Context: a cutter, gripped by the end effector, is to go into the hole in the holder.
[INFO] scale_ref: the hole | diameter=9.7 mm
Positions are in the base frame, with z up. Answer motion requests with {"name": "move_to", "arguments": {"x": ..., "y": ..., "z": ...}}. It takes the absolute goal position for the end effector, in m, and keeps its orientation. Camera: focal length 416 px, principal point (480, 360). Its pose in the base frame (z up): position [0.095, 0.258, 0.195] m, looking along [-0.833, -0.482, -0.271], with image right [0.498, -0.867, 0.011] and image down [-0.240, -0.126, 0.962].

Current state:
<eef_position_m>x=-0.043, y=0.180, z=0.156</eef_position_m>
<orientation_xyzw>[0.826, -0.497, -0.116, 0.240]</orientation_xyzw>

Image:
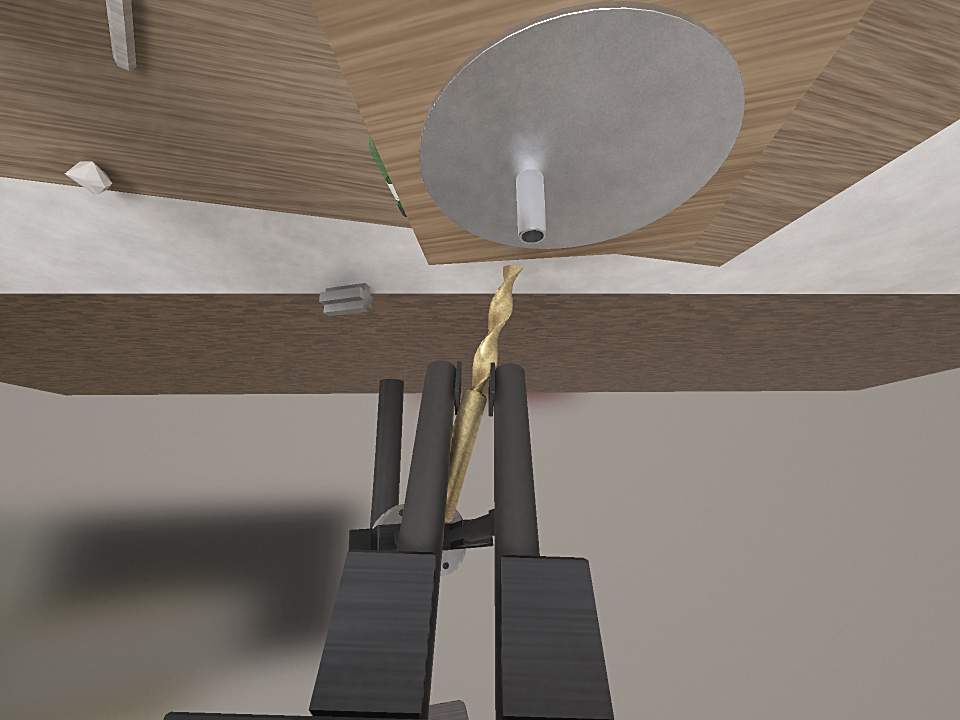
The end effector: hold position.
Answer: {"name": "move_to", "arguments": {"x": -0.043, "y": 0.180, "z": 0.156}}
